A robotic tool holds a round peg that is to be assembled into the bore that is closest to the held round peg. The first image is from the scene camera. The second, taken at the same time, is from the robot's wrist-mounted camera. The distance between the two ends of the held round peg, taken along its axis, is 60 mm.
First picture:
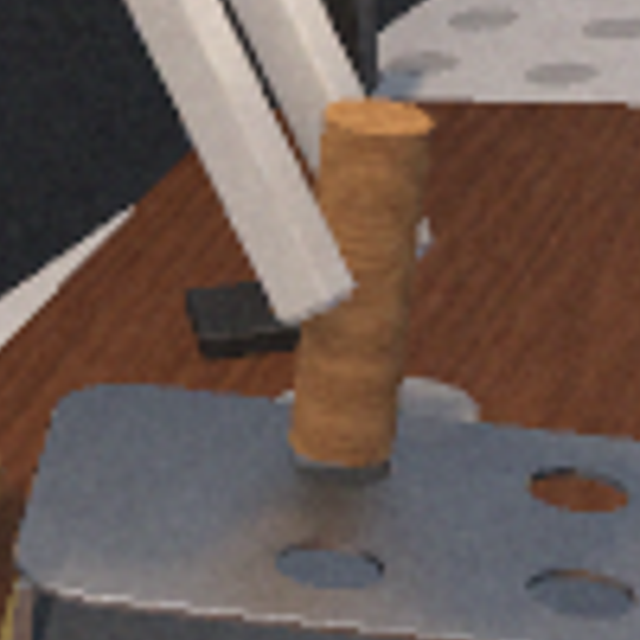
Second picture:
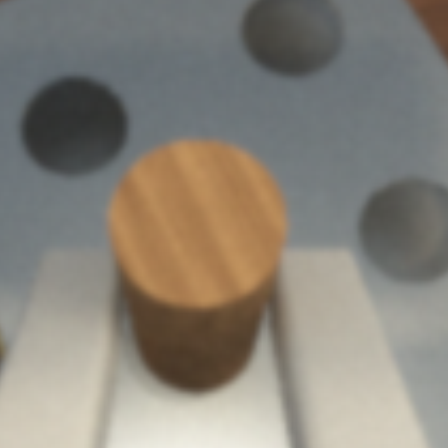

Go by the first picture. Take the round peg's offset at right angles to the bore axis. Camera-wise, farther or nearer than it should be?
Nearer
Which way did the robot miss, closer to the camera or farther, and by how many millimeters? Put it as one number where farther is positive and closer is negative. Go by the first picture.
-2.1 mm
